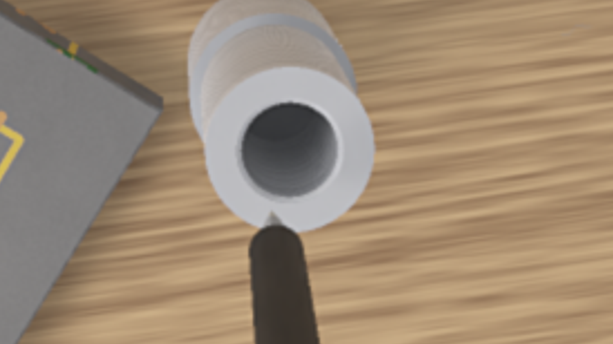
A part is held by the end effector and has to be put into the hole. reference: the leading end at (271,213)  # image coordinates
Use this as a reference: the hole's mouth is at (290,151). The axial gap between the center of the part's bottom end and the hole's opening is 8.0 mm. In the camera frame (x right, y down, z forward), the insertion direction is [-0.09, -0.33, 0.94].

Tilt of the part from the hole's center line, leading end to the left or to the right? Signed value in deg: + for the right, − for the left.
1

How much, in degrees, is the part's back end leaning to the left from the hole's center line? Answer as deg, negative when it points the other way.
1

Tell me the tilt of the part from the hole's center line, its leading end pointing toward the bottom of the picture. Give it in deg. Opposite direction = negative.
-1

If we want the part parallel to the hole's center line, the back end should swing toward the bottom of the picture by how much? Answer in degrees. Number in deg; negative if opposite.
-1

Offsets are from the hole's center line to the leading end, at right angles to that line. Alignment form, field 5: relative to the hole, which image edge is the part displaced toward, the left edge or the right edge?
Left edge

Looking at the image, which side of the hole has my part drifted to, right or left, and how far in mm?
Left, 3.5 mm

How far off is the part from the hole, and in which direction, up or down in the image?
8.1 mm down

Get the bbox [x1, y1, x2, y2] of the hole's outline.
[241, 103, 338, 198]

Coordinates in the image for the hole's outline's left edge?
(241,152)

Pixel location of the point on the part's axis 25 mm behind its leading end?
(277,264)

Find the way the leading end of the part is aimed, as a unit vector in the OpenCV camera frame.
[-0.07, -0.35, 0.93]

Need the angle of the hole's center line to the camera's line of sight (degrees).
14

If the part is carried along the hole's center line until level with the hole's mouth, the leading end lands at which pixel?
(268,200)

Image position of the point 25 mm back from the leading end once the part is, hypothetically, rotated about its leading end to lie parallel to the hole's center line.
(282,261)
